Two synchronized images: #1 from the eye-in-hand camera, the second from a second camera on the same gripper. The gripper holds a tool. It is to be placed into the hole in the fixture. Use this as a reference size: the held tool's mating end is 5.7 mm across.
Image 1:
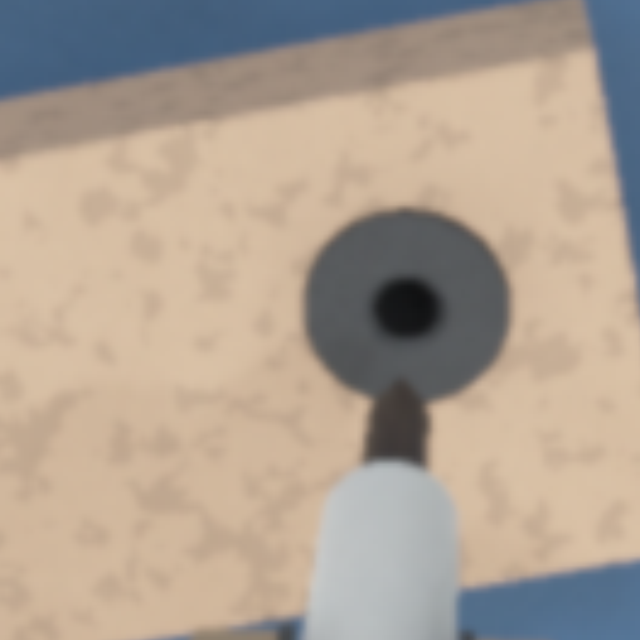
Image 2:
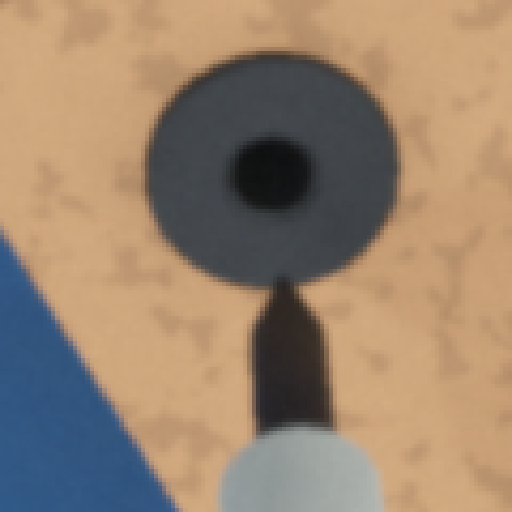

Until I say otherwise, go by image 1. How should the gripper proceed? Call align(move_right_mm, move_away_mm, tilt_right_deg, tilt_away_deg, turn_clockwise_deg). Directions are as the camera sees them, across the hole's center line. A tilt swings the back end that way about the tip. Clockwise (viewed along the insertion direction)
align(-0.1, -0.2, 0, 0, 0)
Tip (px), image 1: (402, 380)
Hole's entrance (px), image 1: (406, 312)
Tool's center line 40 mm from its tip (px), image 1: (383, 596)
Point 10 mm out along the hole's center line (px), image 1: (403, 351)
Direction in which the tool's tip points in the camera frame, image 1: [0.01, -0.35, 0.94]
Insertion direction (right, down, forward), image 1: [0.00, -0.36, 0.93]
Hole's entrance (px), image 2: (272, 180)
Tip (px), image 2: (283, 280)
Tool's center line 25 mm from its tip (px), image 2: (297, 467)
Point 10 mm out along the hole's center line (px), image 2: (277, 240)
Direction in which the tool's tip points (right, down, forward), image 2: [-0.01, -0.61, 0.79]
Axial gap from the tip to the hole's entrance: 16.5 mm
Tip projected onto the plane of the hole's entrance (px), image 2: (275, 179)
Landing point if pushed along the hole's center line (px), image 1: (407, 314)
